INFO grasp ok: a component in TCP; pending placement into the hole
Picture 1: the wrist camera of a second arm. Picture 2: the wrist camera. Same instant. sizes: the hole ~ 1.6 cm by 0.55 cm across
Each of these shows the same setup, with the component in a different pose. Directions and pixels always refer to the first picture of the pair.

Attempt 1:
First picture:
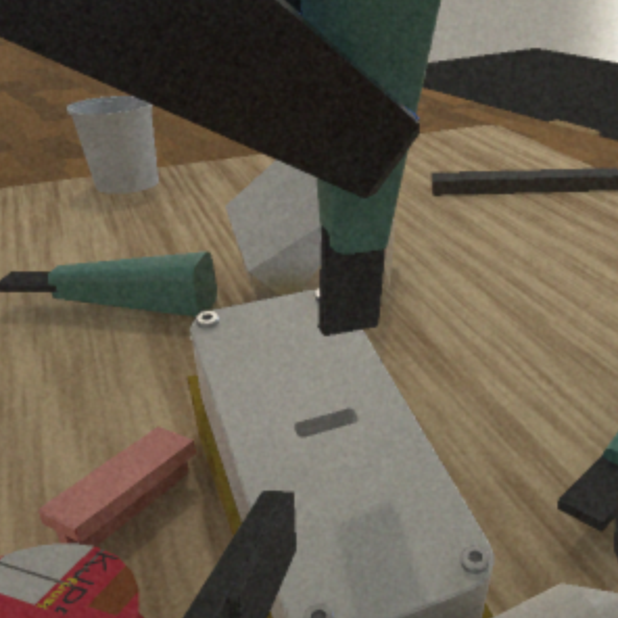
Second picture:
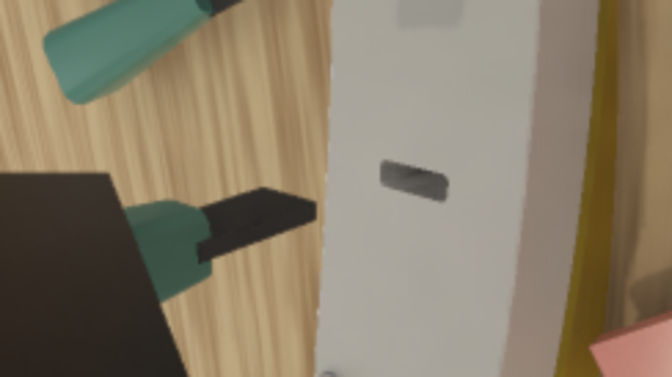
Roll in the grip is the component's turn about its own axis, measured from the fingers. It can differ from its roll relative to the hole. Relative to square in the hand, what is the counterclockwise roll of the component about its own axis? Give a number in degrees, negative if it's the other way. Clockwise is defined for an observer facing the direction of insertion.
14
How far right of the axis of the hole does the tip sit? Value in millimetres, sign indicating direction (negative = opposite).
5.5
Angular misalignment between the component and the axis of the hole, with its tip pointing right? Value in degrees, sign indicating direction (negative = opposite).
-3
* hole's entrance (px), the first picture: [326, 422]
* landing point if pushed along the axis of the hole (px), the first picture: [348, 416]

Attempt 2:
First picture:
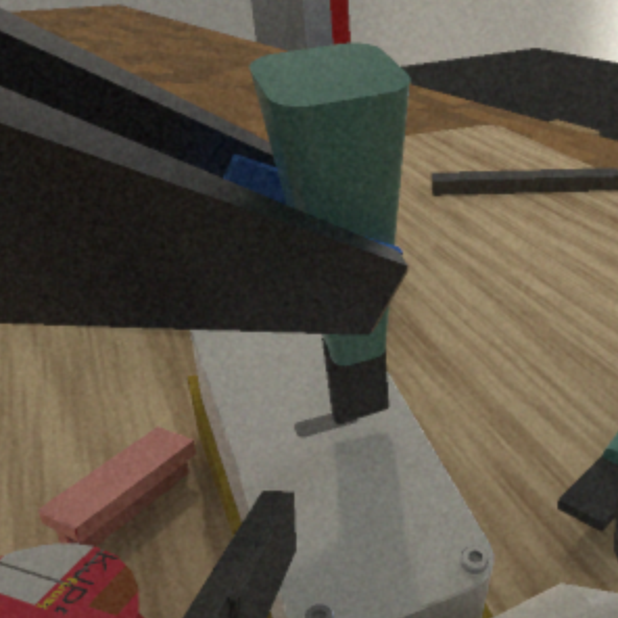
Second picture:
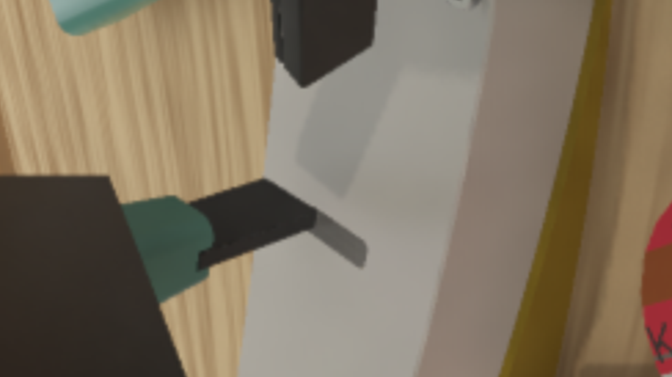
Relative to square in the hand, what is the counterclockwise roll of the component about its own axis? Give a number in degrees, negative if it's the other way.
0
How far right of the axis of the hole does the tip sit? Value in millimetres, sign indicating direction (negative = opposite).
8.5
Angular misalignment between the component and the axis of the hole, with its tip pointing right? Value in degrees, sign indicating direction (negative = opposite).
4
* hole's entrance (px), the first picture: [326, 422]
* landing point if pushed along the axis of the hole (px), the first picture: [360, 426]

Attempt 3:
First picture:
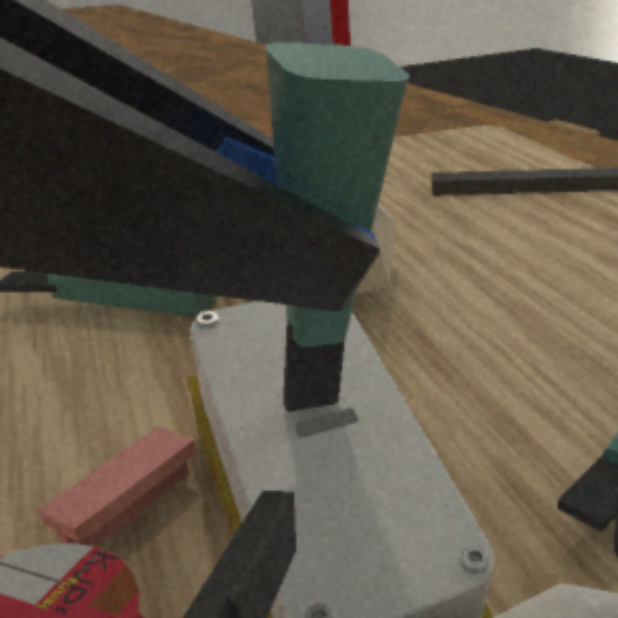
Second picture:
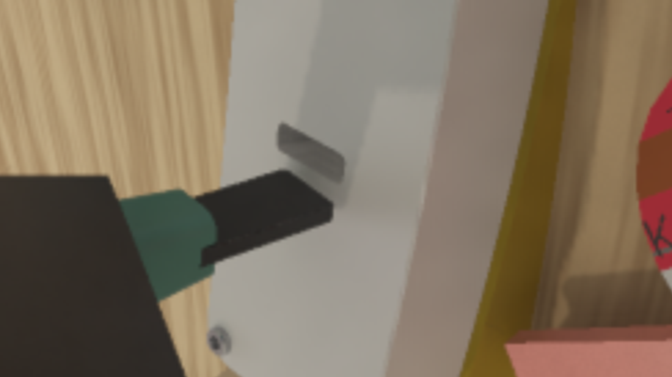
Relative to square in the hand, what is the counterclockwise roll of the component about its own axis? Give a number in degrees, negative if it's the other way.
0
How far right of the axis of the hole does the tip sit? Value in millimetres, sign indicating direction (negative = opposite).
-3.8
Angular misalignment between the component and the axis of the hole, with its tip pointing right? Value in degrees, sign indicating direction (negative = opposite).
-5
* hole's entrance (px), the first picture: [326, 422]
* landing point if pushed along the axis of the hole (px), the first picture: [311, 406]

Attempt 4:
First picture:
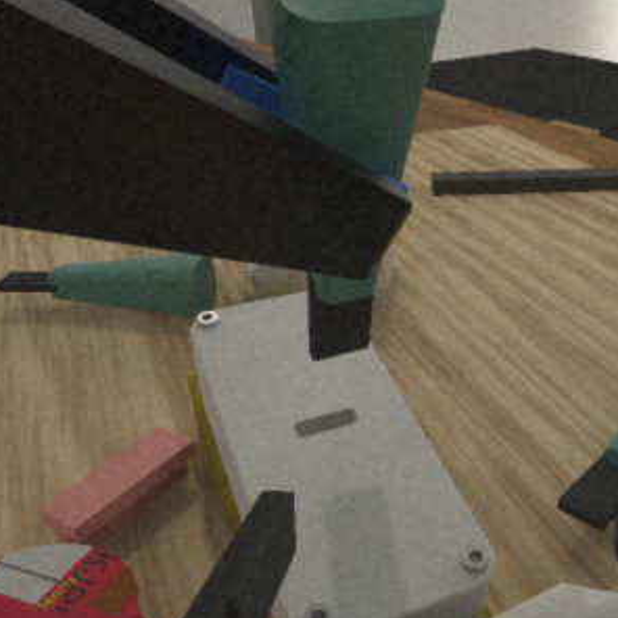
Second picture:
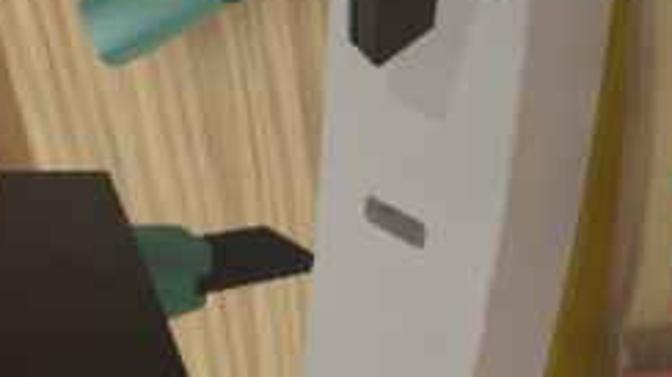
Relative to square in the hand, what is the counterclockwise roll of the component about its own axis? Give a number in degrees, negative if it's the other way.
5
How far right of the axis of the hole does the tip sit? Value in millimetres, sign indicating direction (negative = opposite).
3.4
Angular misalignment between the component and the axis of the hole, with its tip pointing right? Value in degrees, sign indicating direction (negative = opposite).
-1
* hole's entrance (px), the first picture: [326, 422]
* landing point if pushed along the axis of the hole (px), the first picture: [339, 417]

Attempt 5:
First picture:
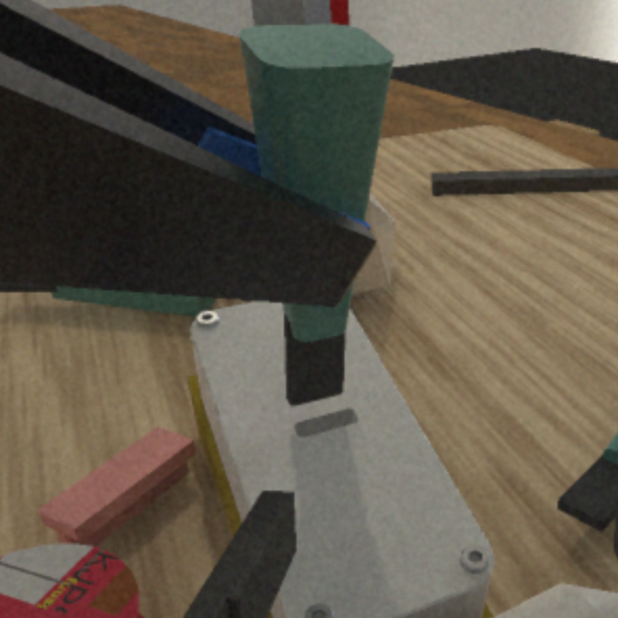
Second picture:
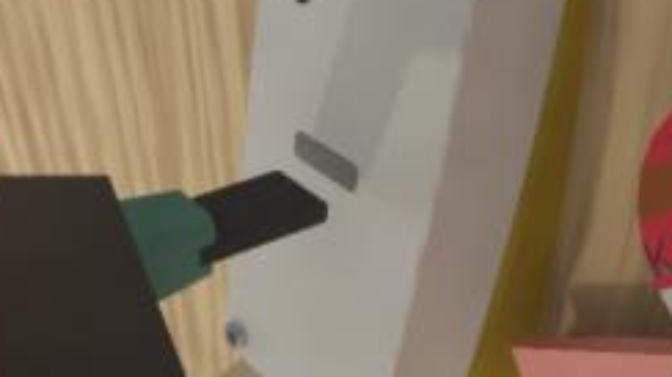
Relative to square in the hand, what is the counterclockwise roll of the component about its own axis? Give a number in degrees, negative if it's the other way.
0
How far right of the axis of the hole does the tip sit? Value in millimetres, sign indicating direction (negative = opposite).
-2.6
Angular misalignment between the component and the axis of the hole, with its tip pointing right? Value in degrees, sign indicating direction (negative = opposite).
-2
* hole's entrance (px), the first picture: [326, 422]
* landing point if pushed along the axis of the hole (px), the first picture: [315, 412]

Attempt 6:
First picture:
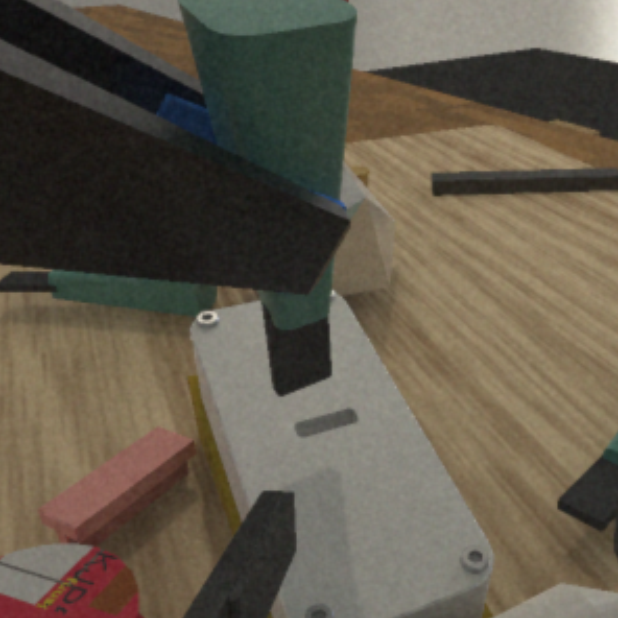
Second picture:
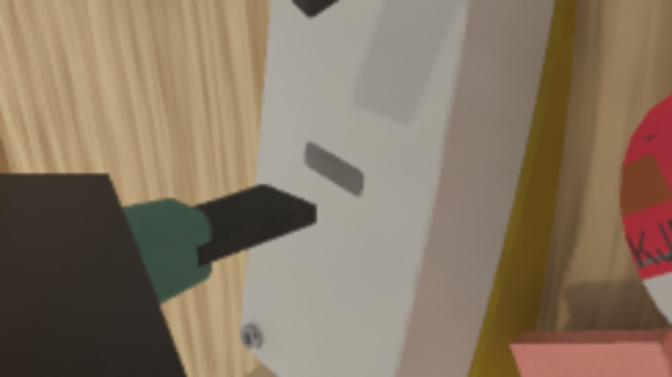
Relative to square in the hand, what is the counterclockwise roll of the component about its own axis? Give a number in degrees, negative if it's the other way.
9
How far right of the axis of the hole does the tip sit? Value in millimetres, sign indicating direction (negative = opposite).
-5.3
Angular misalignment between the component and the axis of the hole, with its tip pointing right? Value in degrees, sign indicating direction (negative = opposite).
2
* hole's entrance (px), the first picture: [326, 422]
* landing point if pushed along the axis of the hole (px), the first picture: [305, 428]
